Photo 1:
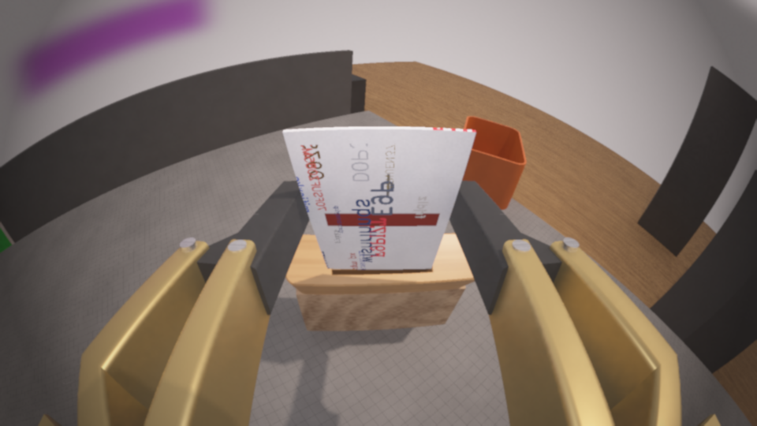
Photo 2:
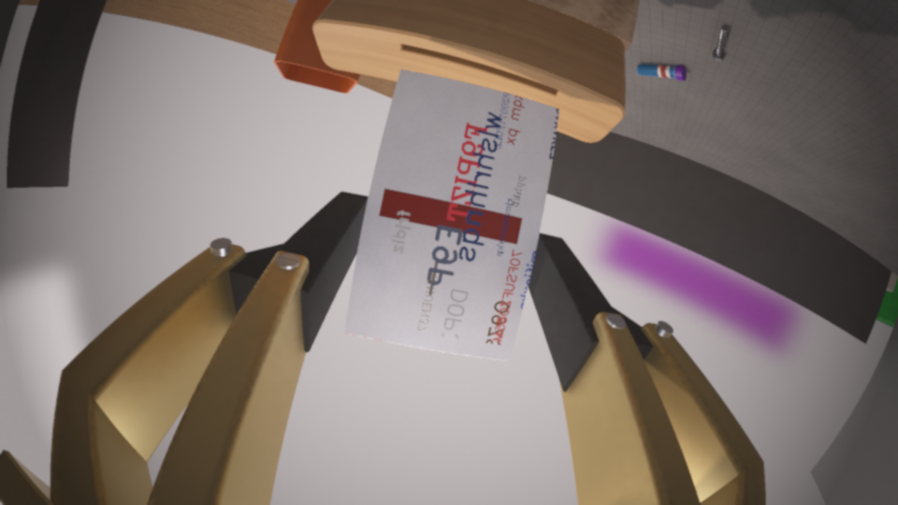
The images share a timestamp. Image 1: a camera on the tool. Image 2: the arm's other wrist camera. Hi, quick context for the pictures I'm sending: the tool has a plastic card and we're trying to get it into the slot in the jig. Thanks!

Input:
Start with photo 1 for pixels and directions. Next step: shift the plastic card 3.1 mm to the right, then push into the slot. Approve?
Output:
No. Tilt the plastic card's rear end 6.2° to the right and 13.2° toward the bottom of the picture, pivoting on its tip. Turn it 3.6° anticlockwise, as seen from its rear end. Then make that move, and guide it straight in.

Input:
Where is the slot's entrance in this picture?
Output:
(383, 271)

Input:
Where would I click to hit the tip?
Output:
(379, 268)

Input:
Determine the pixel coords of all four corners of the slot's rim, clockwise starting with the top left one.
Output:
(331, 269), (432, 266), (432, 271), (331, 274)

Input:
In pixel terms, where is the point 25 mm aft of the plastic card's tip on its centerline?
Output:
(379, 244)

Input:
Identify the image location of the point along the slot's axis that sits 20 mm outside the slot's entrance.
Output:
(388, 263)

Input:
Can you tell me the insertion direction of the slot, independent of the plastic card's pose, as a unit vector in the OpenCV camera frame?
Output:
[-0.11, 0.41, 0.91]

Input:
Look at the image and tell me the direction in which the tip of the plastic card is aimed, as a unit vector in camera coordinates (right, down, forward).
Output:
[0.00, 0.61, 0.79]

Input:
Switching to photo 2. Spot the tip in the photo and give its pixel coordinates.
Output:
(482, 86)

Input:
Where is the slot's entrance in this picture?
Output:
(479, 66)

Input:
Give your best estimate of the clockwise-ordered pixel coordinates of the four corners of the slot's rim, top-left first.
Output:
(401, 44), (559, 91), (555, 96), (401, 50)

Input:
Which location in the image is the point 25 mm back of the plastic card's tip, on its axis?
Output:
(467, 157)

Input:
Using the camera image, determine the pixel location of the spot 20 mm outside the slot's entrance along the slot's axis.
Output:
(464, 110)

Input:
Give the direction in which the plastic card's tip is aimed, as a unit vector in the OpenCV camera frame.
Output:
[0.20, -0.98, -0.04]

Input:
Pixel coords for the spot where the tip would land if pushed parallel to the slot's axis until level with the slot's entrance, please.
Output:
(488, 69)

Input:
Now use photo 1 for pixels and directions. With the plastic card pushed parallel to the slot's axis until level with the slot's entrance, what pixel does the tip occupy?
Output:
(377, 272)
